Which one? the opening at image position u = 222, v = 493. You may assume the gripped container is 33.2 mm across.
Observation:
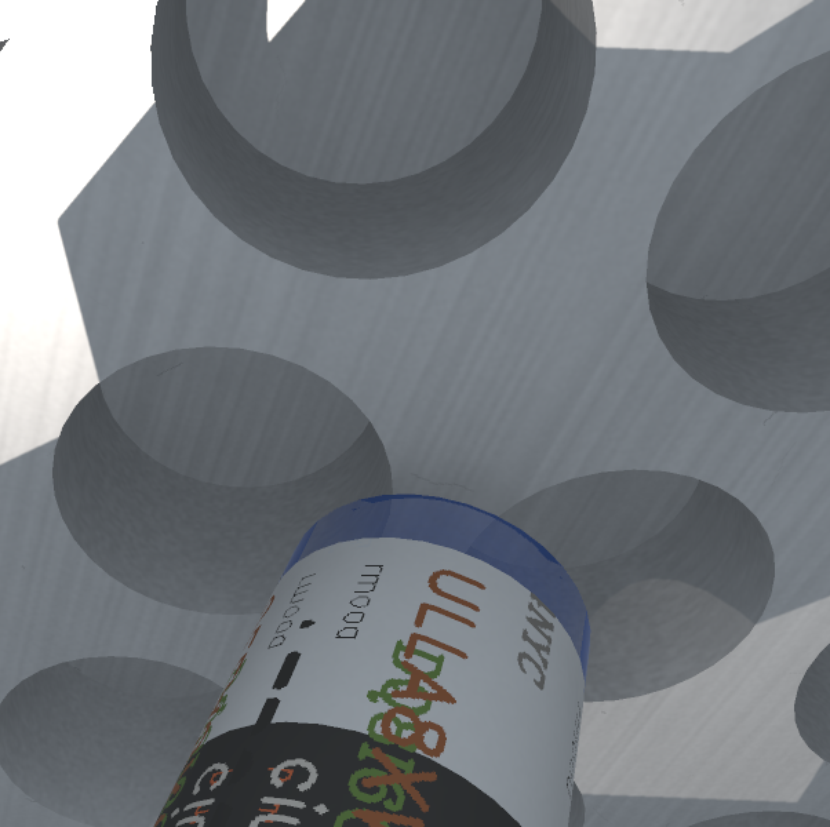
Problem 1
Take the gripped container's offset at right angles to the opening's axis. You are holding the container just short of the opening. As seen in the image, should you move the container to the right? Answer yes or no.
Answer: No

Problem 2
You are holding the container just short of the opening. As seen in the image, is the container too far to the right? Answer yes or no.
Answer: Yes

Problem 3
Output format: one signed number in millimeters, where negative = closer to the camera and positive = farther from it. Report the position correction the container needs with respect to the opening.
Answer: -11

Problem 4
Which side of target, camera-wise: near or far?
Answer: Far.

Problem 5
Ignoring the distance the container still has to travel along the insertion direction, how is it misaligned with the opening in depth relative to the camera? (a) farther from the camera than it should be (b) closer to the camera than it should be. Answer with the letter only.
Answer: a

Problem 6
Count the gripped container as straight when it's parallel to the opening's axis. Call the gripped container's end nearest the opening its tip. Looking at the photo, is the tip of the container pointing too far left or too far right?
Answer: It's pointing too far right.

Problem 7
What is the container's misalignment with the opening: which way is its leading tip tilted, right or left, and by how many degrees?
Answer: Right, 17 degrees

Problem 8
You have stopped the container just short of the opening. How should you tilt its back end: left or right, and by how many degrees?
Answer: Right, 17°
